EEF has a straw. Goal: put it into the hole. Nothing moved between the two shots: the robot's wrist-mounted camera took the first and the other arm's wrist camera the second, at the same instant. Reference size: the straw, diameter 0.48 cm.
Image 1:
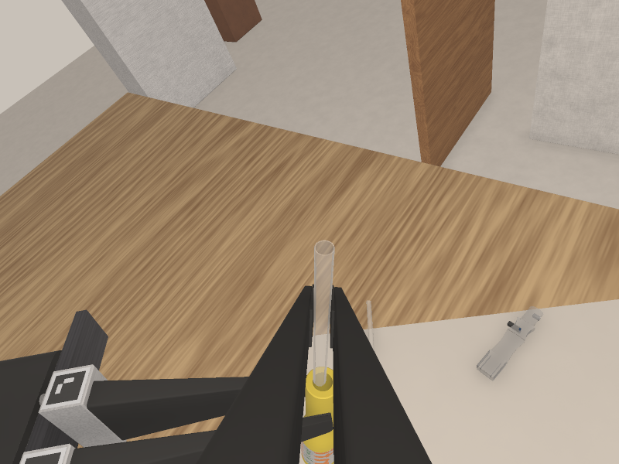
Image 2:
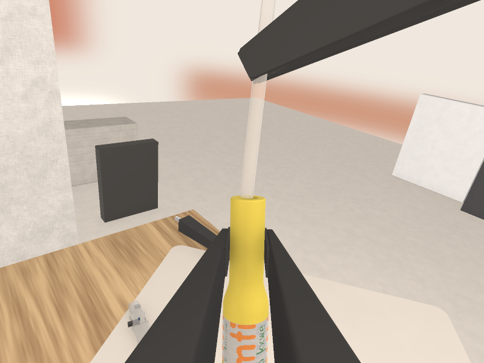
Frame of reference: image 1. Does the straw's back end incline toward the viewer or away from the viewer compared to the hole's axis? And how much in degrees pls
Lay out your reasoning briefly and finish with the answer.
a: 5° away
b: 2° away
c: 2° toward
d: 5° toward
Leading end at (319, 379)
50 mm back along its center line: (322, 306)
If it were straight, that would be at (322, 293)
The difference has a component of 12.8 px toward the viewer
At about 2.76 px/mm, that's 12.8 / 2.76 = 4.6 mm
Its back end leans asin(4.6 / 50) = 5° that way, so its leading end points away from the viewer
=> d
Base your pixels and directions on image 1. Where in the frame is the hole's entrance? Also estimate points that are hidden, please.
(322, 381)
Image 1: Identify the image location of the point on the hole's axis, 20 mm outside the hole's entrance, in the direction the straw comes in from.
(324, 352)
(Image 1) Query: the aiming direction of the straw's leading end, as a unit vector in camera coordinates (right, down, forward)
[0.00, 0.68, 0.73]
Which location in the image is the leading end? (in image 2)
(246, 197)
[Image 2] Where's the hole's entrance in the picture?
(248, 197)
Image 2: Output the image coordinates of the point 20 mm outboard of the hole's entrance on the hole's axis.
(249, 142)
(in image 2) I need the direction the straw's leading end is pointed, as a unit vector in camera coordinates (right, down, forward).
[-0.11, 0.99, 0.13]
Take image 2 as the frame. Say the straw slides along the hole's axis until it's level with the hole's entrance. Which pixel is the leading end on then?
(246, 198)
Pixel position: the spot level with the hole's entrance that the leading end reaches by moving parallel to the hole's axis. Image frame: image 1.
(319, 380)
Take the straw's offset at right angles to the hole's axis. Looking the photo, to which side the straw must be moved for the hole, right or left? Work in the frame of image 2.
Right
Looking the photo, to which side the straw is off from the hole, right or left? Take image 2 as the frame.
Left
